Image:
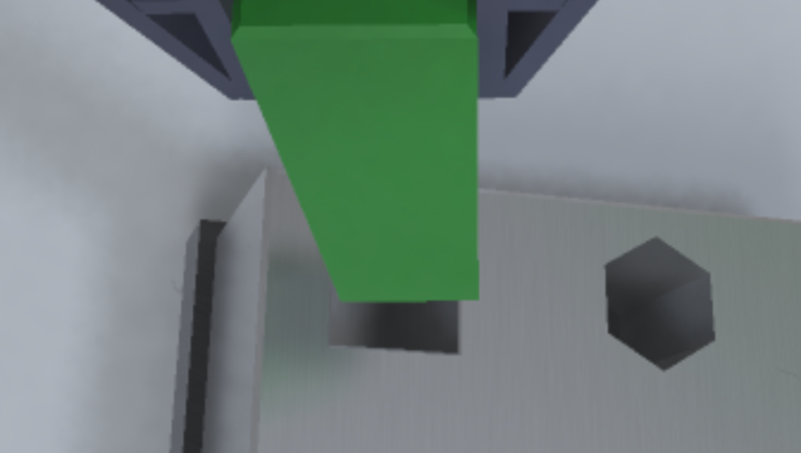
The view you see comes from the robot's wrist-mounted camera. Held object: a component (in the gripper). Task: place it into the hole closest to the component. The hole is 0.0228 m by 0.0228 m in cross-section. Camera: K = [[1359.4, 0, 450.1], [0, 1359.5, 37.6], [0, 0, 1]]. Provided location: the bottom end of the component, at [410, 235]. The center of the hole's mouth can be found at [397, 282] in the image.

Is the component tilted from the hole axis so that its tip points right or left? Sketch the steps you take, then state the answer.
Tip at [410, 235]
50 mm back along its center line: [391, 122]
If it were straight, that would be at [532, 132]
The difference has a component of 134.0 px left
At about 7.94 px/mm, that's 134.0 / 7.94 = 16.9 mm
Its back end leans asin(16.9 / 50) = 20° that way, so its tip points right
=> Right

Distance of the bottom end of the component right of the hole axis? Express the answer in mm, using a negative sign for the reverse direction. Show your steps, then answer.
Tip at [410, 235], hole at [397, 282]
Gap along the axis ≈ 28.8 mm
Pushed straight in, it lands at [361, 276]
Its miss has a component of 35.7 px left
Scale that way ≈ 5.62 px/mm
Offset = 35.7 / 5.62 = 6.4 mm
=> -6.4

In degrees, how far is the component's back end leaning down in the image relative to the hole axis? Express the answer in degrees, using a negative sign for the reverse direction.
0
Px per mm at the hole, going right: 5.6
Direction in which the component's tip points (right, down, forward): [0.02, 0.40, 0.92]
